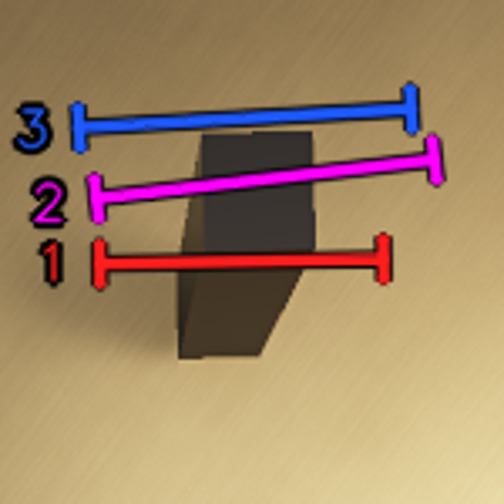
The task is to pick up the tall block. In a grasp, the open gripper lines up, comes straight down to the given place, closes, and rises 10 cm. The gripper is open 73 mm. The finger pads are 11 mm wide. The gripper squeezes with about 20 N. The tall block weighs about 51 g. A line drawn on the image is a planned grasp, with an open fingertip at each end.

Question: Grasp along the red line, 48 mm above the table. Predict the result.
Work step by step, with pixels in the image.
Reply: Open fingertips: (99, 263) and (383, 258)
Way in: clear.
The fingers overlap it by 41 mm from their tips.
Width at the pads: 24 mm
Once gripped, the pads press on it head-on.
Weight: about 51 g
Center of mass: (234, 262), 1 mm horizontally from the middle of where it's gripped
The pads can hold that.
Answer: It's held firmly, and lifts cleanly.
